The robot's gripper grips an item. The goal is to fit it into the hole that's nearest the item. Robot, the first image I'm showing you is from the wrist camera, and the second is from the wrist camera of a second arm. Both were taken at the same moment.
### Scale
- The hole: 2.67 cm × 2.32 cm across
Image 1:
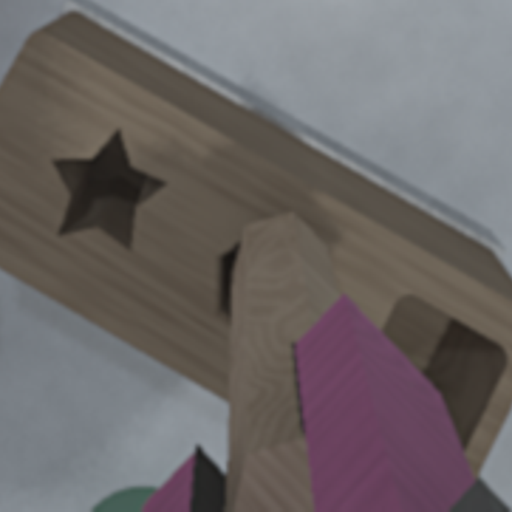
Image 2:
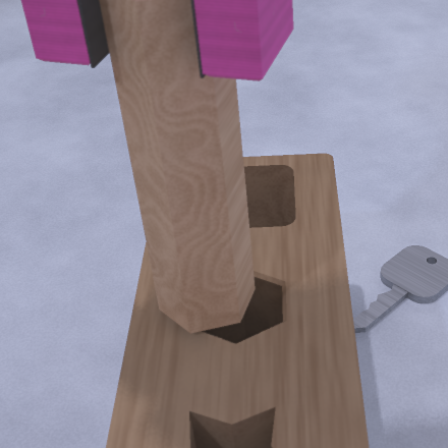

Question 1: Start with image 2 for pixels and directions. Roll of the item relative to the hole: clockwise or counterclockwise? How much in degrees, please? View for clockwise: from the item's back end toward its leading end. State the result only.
16 degrees clockwise
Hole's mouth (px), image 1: (265, 284)
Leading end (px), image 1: (280, 261)
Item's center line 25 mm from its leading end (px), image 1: (285, 311)
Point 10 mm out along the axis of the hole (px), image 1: (267, 304)
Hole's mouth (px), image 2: (237, 302)
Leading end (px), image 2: (207, 299)
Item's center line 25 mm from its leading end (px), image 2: (196, 221)
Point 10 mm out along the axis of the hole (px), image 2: (233, 273)
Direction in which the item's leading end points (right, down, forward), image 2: [0.03, 0.80, 0.60]
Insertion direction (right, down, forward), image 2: [0.03, 0.80, 0.60]
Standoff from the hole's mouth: 2 mm
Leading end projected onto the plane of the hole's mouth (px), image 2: (208, 304)
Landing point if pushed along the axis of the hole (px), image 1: (280, 257)
